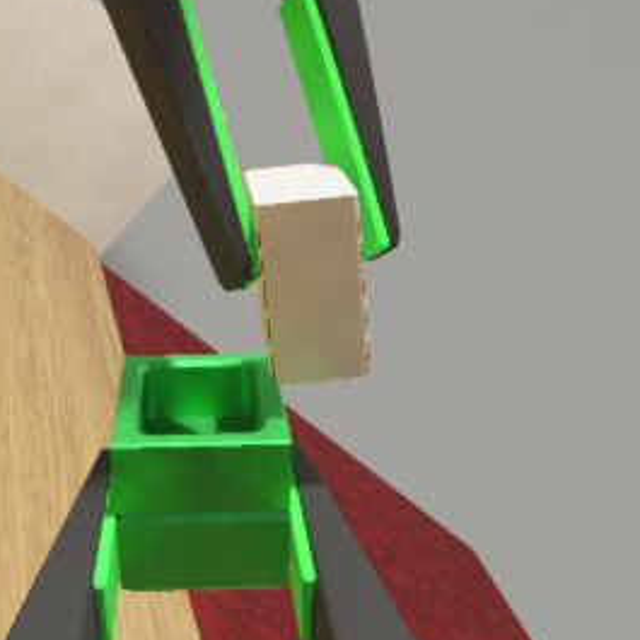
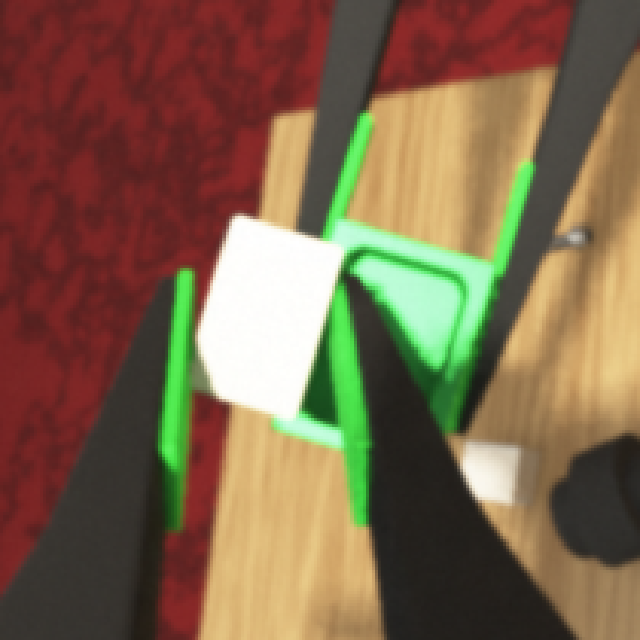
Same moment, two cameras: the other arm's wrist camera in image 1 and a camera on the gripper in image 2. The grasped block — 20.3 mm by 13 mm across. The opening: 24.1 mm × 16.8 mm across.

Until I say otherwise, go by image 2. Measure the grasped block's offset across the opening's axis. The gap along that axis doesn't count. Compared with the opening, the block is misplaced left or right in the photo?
Left

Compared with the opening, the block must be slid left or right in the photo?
Right

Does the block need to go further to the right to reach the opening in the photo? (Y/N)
Y

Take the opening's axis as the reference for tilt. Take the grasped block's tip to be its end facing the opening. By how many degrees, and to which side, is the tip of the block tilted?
5.8° to the left

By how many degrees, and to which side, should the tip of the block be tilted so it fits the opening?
5.8° to the right

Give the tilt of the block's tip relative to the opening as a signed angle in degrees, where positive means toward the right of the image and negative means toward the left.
-5.8°

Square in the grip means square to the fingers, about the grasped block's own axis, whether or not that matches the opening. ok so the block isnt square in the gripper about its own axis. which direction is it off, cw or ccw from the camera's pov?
cw

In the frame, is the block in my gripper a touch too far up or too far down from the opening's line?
up

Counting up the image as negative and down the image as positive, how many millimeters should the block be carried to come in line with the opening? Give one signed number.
+2.7 mm

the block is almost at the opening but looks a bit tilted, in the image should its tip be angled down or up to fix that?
its tip should be angled down.

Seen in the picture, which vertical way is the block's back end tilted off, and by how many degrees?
Down, 1.7°

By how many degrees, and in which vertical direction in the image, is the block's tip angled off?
1.7° up
